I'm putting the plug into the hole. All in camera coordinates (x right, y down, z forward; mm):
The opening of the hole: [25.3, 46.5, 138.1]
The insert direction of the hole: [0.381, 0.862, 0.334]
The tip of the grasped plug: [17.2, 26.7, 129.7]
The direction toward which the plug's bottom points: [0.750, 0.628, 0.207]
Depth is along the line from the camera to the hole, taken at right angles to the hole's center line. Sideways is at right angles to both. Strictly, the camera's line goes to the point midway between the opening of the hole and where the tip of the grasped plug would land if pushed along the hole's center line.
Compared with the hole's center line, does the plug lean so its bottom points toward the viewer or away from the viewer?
Toward
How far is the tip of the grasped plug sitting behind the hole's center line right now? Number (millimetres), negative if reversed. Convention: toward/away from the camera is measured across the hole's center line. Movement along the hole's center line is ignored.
-1
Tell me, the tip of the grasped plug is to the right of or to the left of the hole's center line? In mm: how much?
Right, 1 mm
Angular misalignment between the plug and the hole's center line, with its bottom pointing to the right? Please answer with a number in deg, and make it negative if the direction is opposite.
+26
